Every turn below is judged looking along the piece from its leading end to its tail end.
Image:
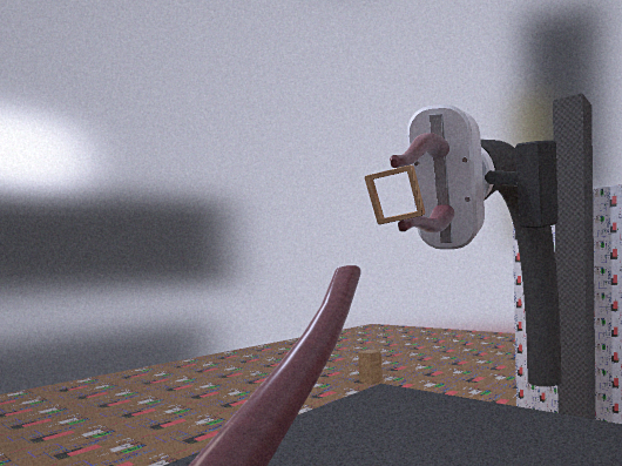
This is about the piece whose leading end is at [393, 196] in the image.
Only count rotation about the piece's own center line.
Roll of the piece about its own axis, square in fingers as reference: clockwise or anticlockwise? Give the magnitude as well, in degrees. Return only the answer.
9° anticlockwise
